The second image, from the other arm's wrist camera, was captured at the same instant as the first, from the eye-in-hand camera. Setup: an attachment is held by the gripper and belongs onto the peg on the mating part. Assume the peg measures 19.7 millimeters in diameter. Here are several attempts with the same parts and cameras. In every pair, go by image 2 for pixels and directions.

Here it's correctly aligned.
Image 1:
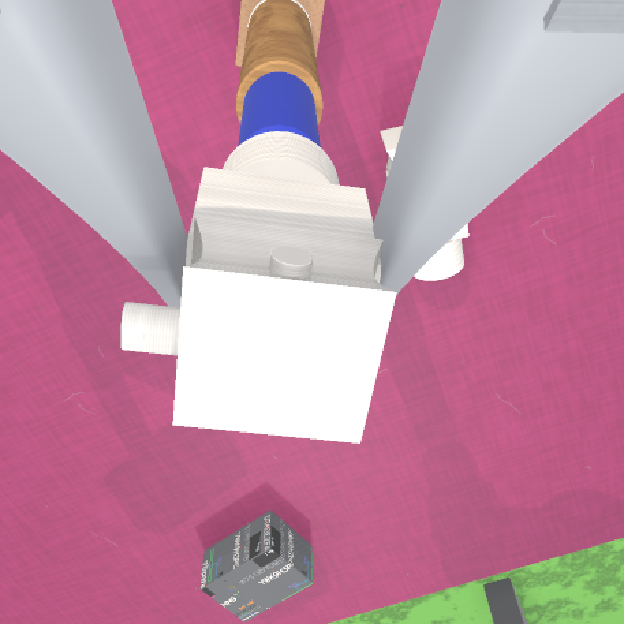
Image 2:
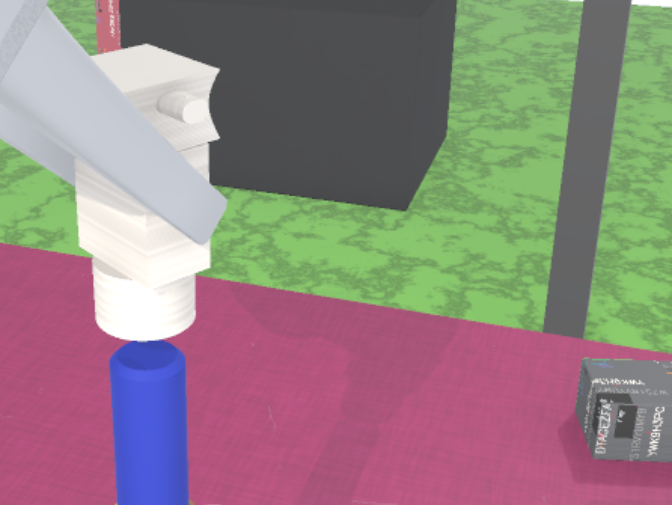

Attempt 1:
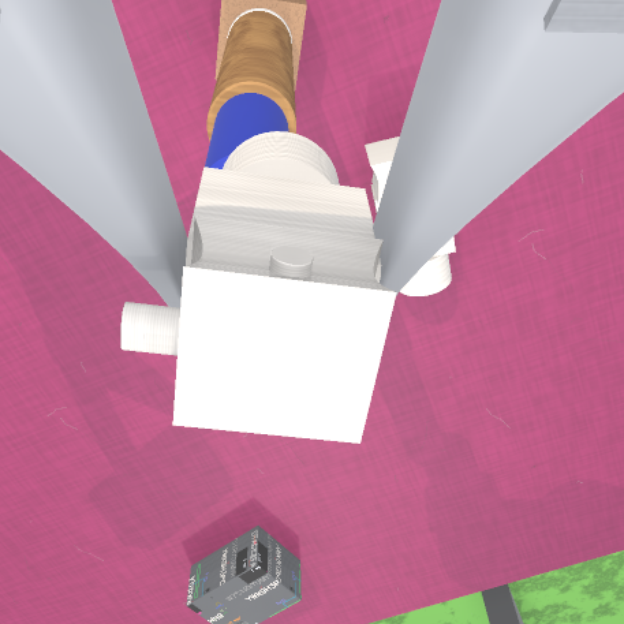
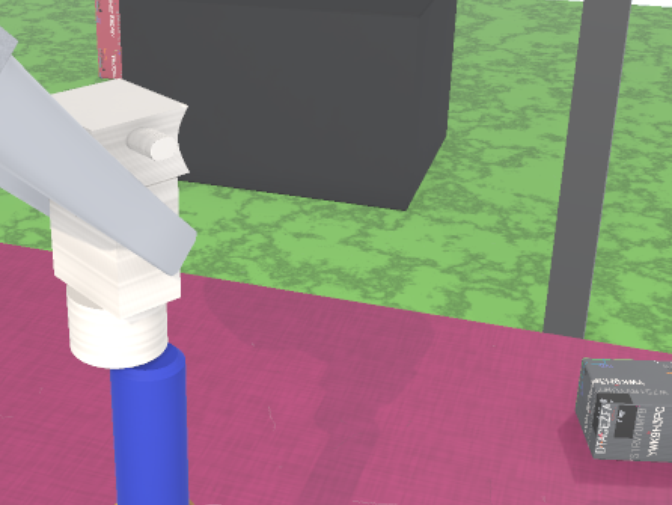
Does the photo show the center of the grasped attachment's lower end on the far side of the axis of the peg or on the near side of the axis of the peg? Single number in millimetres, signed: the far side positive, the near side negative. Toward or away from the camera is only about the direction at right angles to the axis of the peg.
3.7
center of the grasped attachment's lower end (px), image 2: (119, 343)
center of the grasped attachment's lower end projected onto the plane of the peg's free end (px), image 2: (119, 348)
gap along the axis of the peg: 1.5 mm

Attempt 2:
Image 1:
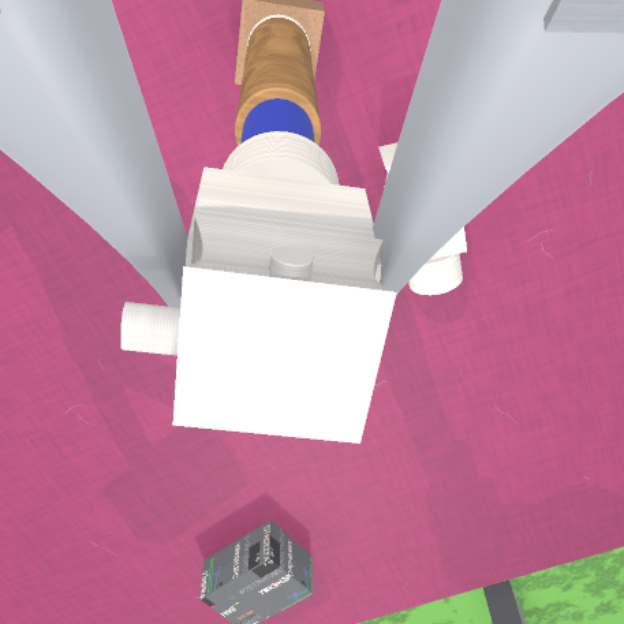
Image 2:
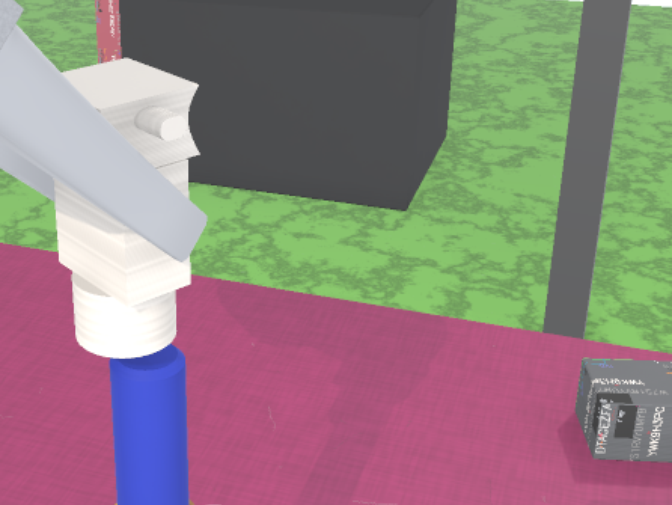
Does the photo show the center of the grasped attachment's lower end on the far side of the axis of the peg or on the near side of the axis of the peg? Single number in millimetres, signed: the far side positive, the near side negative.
-3.9
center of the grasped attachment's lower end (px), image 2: (126, 332)
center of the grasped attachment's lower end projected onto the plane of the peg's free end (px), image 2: (127, 363)
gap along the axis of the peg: 8.9 mm

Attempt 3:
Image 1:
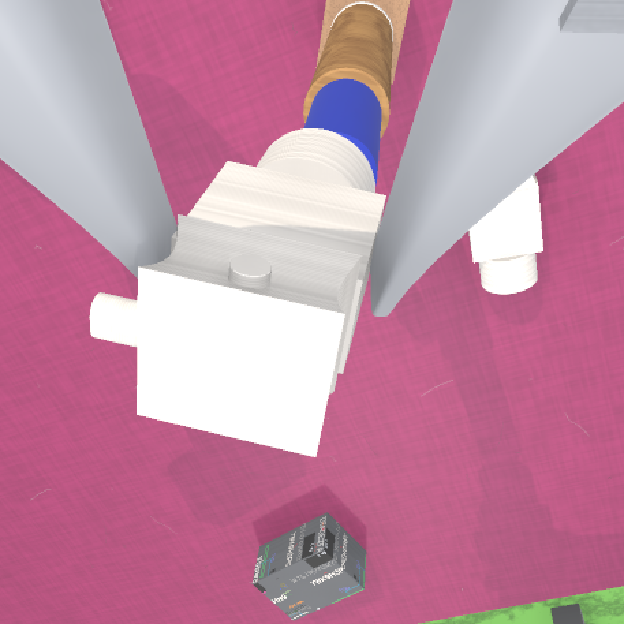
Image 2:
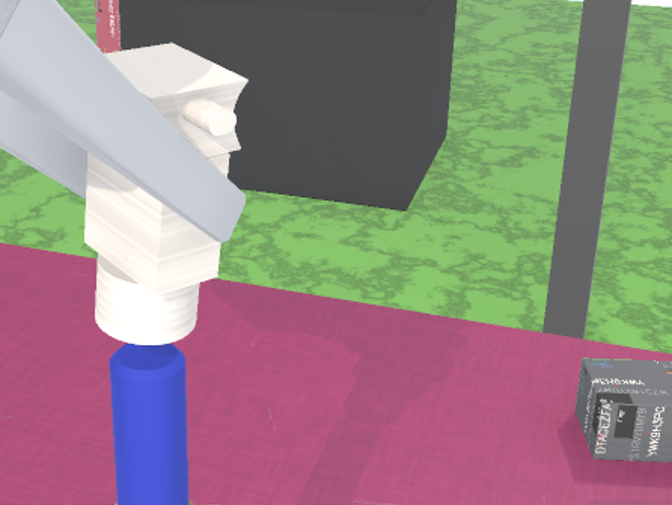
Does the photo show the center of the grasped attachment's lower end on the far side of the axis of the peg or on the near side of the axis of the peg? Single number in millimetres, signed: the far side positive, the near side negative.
-3.9
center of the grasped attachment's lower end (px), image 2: (145, 318)
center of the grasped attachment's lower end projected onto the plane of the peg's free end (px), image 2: (147, 362)
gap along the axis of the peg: 12.8 mm
